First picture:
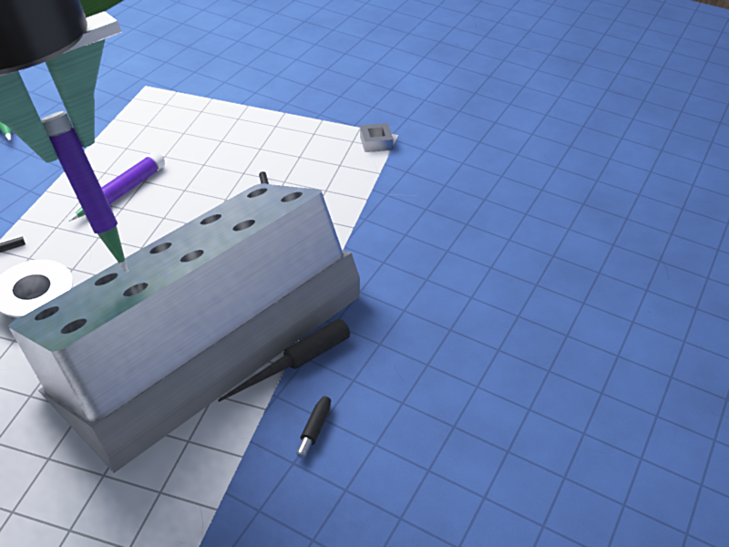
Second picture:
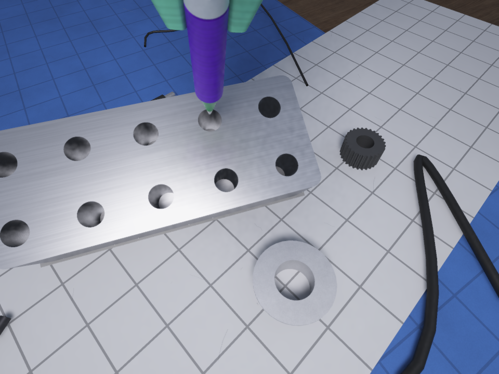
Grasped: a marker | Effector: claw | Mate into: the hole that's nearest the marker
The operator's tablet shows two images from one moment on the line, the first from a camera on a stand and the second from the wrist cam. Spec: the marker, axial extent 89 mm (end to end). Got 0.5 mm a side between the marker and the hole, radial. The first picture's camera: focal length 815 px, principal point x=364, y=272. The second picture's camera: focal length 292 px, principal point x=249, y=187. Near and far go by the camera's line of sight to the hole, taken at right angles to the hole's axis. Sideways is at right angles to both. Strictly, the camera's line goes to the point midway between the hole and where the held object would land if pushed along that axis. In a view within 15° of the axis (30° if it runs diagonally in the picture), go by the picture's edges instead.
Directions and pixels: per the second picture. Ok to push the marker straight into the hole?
Yes. It's lined up and straight, so push it straight in.
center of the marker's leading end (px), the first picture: x=126, y=271
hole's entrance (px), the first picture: x=135, y=289
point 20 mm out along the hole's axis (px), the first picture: x=120, y=257
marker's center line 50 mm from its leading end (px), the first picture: x=86, y=187
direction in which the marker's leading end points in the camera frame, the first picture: [0.29, 0.86, 0.42]
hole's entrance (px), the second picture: x=209, y=120
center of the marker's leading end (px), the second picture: x=209, y=113
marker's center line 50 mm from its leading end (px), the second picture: x=208, y=61
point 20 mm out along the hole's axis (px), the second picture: x=209, y=105
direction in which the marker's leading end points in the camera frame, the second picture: [-0.12, 0.16, 0.98]
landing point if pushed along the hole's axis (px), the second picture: x=209, y=120
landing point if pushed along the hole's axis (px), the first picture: x=135, y=289
